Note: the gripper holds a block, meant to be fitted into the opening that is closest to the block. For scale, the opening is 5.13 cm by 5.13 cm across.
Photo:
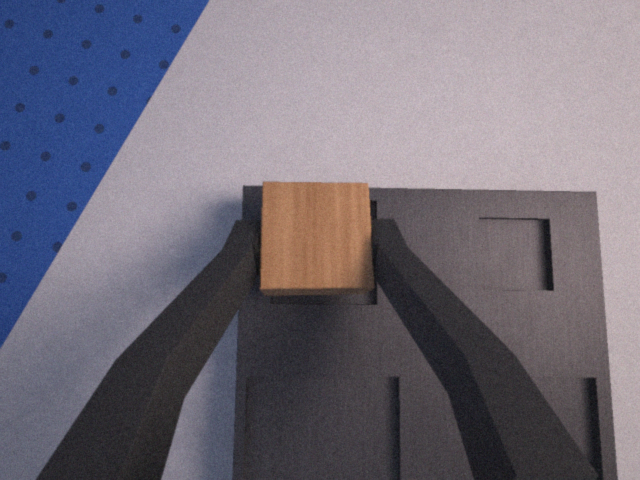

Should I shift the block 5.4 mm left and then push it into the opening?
Not yet. That move goes the wrong way. Tilt the block's rear end 3° left and 9° down in the image, pivoting on its bottom. Move the block 5.4 mm right. Then guide it straight in.

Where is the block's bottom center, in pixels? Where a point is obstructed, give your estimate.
x=313, y=246

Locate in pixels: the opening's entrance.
x=324, y=251

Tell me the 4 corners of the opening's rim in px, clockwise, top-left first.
x=273, y=198, x=376, y=200, x=377, y=304, x=270, y=303

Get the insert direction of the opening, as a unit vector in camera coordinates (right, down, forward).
[-0.03, 0.11, 0.99]

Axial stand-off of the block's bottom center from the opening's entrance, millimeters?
Can't tell exactly from nearly end-on: about 0 to 15 mm. A side view would settle it.

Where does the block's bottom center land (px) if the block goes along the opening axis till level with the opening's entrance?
x=313, y=247
